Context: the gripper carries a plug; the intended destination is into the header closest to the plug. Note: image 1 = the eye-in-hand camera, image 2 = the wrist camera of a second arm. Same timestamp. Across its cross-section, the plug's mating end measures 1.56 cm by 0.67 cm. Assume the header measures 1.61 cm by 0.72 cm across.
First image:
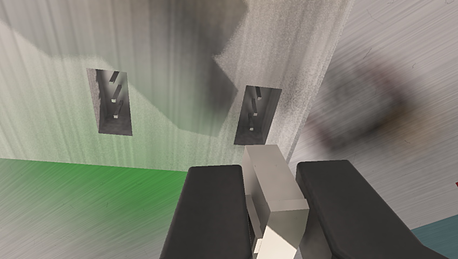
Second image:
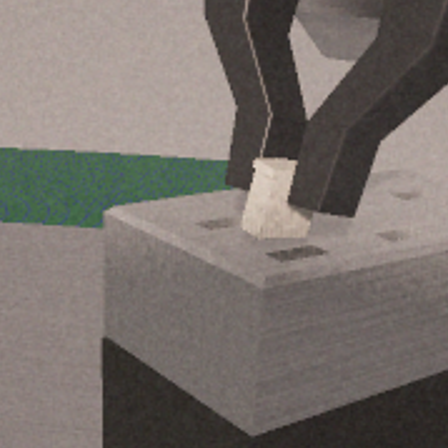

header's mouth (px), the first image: (256, 118)
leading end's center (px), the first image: (254, 172)
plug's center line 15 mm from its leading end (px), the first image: (276, 231)
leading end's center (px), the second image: (273, 233)
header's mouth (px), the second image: (297, 253)
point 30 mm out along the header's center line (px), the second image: (308, 134)
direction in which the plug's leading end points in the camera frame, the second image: [-0.24, 0.84, 0.49]
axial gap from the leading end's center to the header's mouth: 6.8 mm
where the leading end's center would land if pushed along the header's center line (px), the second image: (271, 259)
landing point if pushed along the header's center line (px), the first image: (251, 150)
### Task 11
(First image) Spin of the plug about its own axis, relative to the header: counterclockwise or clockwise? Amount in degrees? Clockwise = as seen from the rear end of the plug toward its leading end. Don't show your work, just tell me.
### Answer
counterclockwise, 0.4°
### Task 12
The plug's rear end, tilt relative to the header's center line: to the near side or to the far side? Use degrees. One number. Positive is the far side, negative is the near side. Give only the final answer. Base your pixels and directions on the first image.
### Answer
-4.1
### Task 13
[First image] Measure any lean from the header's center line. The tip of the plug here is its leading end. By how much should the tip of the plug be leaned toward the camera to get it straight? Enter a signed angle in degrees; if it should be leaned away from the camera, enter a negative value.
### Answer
4.1°
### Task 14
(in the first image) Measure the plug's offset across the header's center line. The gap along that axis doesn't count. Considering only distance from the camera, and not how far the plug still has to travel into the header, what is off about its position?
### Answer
It is too far from the camera
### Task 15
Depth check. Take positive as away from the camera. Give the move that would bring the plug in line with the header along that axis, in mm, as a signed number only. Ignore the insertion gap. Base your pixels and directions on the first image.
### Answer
-9.1
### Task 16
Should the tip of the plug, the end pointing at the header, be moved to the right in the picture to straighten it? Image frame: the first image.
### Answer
Yes
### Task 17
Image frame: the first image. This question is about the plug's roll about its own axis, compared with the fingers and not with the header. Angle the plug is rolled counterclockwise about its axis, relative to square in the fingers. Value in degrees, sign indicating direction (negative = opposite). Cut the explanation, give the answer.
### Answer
-8.8
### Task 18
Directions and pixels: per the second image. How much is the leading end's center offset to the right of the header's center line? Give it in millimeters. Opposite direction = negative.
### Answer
-6.3
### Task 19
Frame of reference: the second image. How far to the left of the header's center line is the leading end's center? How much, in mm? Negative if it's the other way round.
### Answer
6.3
